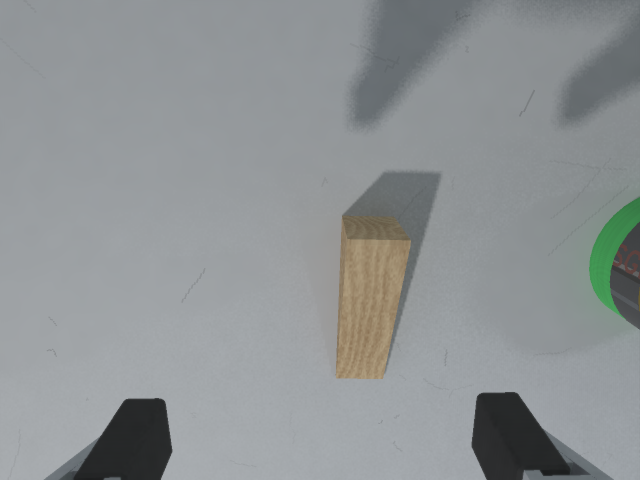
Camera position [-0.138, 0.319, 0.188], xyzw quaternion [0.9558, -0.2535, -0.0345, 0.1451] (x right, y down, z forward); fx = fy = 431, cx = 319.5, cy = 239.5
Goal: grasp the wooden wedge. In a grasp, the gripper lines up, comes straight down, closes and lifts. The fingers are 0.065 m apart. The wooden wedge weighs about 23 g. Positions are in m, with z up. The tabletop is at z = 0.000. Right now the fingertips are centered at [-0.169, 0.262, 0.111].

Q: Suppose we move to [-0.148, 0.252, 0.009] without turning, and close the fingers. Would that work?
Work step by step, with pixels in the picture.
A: Open fingertips: [297, 258] and [445, 255]
Their height above the table: 0.009 m
Way in: clear.
The fingers overlap it by 0.024 m from their tips.
Width at the pads: 0.023 m
Once gripped, the pads press on it head-on.
Weight: about 23 g
Center of mass: [367, 288], 0.014 m horizontally from the middle of where it's gripped
The pads can hold that.
Answer: Yes.

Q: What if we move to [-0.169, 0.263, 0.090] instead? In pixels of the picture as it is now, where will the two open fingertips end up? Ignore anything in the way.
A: [194, 368] and [444, 364]

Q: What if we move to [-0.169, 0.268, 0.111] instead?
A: [155, 408] and [463, 402]

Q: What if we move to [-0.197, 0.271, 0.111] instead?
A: [42, 452] and [339, 446]

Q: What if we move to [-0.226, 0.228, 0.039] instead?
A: [162, 419] and [319, 416]

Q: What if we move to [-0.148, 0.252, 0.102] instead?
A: [282, 395] and [560, 390]

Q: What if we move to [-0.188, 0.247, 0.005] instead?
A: [230, 305] and [369, 303]

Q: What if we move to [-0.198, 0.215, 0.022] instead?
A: [243, 386] and [388, 383]

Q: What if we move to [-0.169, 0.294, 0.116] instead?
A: [59, 321] and [414, 315]
